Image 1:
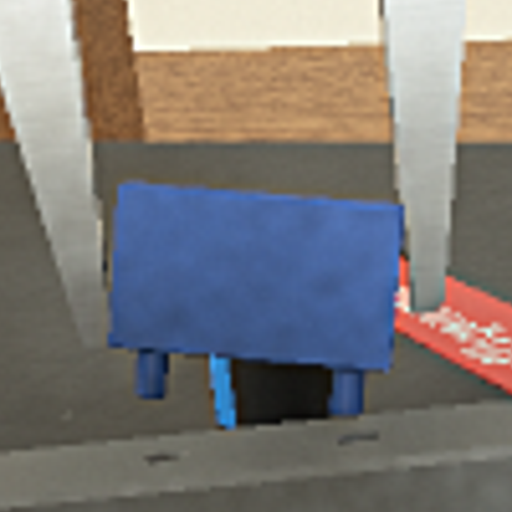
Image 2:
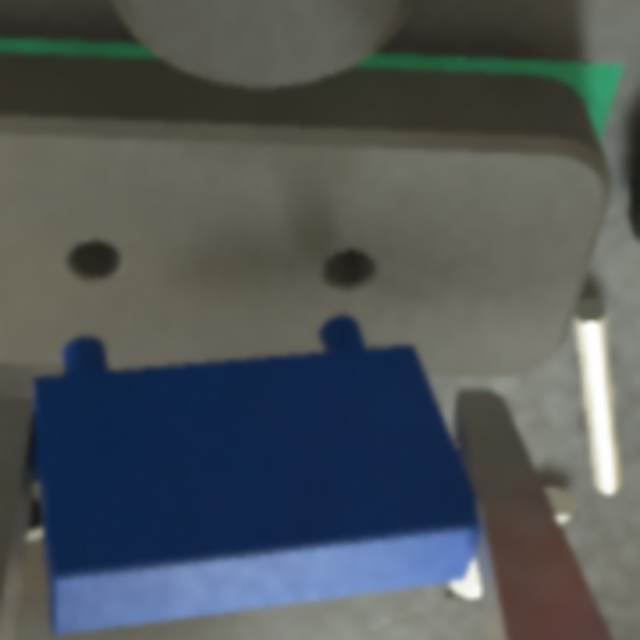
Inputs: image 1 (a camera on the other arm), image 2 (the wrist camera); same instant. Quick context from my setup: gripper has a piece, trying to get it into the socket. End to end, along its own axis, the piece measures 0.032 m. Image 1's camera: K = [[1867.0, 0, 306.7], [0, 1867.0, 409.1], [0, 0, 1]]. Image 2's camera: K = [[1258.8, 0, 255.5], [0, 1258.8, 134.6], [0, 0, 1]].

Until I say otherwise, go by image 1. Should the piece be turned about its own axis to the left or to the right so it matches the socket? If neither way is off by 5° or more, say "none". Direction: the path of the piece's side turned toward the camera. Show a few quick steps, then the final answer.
Across its leading end, its midline runs from [134, 396] to [361, 416]
Matched to the socket, that would run from [134, 396] to [361, 415]
So it's rolled about 2° to the left
So: none

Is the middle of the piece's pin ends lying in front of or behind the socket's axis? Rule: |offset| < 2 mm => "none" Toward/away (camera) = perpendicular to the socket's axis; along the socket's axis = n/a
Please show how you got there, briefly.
Image 1: leading end at [247, 406], socket at [261, 447]
Image 2: leading end at [213, 336], socket at [223, 266]
Let g be the gap along the axis, d the offset away from image 1's camera, and s the offset to the right in image 1
s ≈ -1.3 mm
In image 1 it looks 6.4 mm out along the axis: 0.98 g + 0.19 d = 6.4
In image 2 it looks 8.1 mm out along the axis: 0.7 g - 0.71 d - 0.03 s = 8.1
Solving: g = 7.3 mm, d = -4.1 mm
So: in front

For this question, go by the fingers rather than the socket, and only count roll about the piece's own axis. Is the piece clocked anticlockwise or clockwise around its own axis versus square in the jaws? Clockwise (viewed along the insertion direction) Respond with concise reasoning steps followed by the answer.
Across its leading end, its midline runs from [134, 396] to [361, 416]
Square in the fingers, that would run from [133, 398] to [361, 414]
So it's rolled about 6° clockwise
So: clockwise

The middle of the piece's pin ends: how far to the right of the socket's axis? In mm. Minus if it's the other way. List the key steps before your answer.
Leading end at [247, 406], socket at [261, 447]
Gap along the axis ≈ 7.3 mm
Pushed straight in, it lands at [253, 453]
Its miss has a component of 8.4 px to the left
Scale that way ≈ 6.48 px/mm
Offset = 8.4 / 6.48 = 1.3 mm
So: -1.3
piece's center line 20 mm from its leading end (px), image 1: [257, 276]
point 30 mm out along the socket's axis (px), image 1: [238, 255]
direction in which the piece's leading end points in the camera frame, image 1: [-0.08, 0.98, 0.17]
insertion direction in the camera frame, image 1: [0.11, 0.98, 0.17]
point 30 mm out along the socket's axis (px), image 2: [222, 476]
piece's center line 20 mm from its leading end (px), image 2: [247, 476]
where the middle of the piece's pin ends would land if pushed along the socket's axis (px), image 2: [213, 291]

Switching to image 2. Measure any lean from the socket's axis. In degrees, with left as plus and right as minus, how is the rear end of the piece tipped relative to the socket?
-11°

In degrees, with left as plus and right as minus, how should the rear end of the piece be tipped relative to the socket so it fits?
+11°
